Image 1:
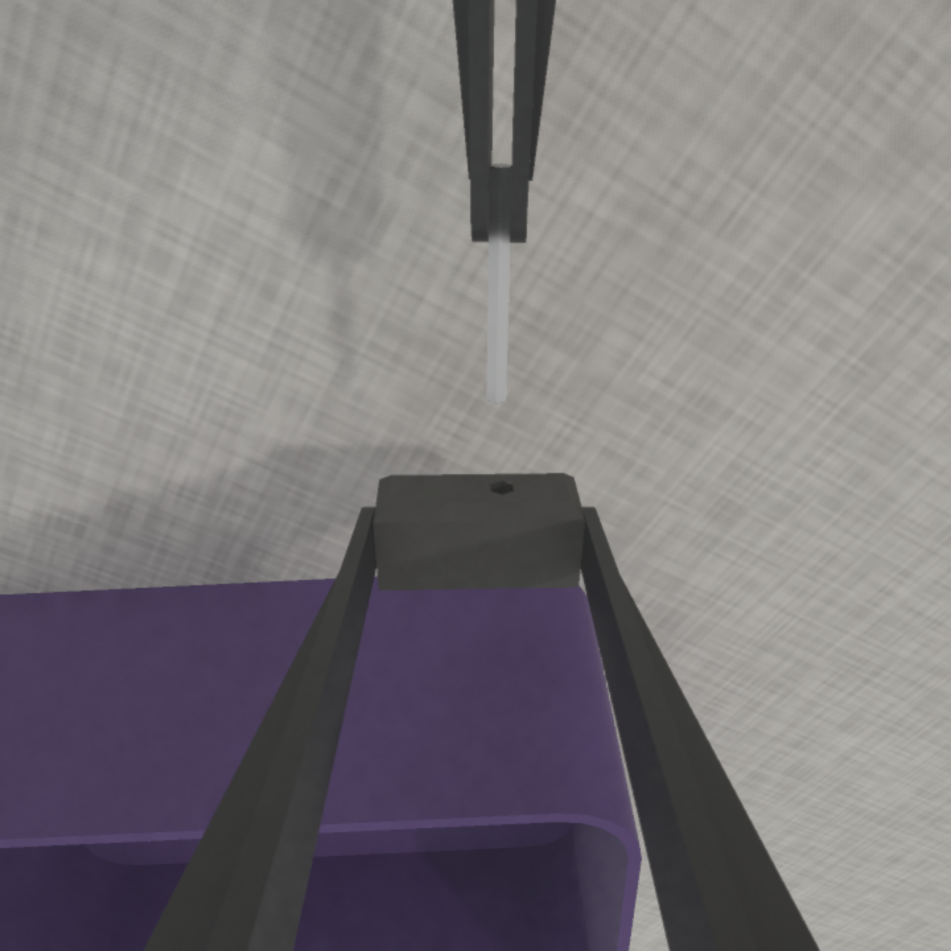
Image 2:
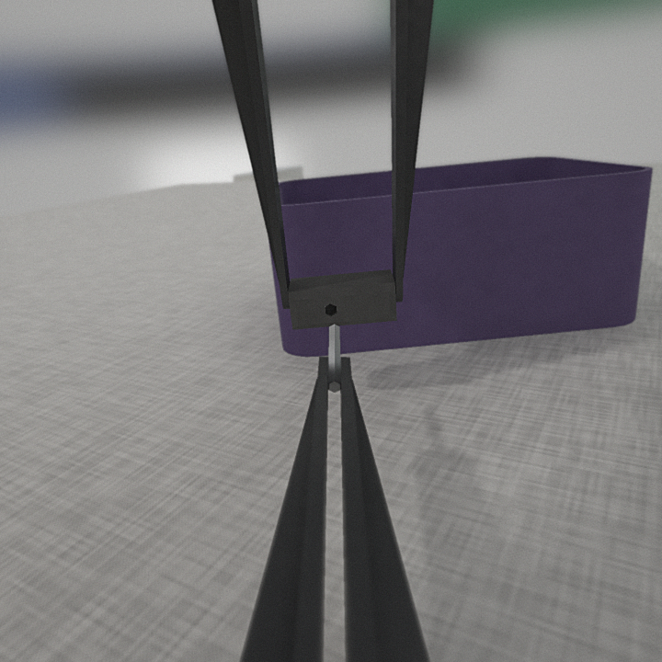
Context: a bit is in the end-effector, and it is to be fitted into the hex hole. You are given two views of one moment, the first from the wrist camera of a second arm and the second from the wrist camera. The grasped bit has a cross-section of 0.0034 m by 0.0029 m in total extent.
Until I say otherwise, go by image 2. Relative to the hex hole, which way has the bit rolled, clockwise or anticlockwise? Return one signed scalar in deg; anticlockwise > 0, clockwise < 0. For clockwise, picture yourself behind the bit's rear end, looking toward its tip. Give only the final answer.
-6
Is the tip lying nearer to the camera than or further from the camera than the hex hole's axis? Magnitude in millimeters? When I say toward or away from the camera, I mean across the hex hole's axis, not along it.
0.4 mm nearer
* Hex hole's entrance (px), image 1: (501, 487)
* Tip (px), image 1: (496, 399)
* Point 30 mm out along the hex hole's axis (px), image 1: (506, 311)
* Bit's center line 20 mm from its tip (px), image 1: (499, 269)
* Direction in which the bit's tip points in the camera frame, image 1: [0.00, 0.85, 0.53]
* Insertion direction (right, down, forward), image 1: [0.00, 0.85, 0.53]
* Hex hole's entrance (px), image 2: (330, 310)
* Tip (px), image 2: (334, 329)
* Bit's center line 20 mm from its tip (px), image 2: (334, 360)
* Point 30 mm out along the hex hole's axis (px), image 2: (330, 351)
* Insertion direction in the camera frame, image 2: [0.01, -0.39, 0.92]
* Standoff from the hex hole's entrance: 16.1 mm
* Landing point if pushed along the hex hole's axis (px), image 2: (334, 309)
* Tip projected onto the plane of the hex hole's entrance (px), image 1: (494, 488)
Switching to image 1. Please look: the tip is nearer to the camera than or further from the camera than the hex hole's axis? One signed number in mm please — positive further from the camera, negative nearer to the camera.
-0.4
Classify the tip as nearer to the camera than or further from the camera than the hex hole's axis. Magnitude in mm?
0.4 mm nearer
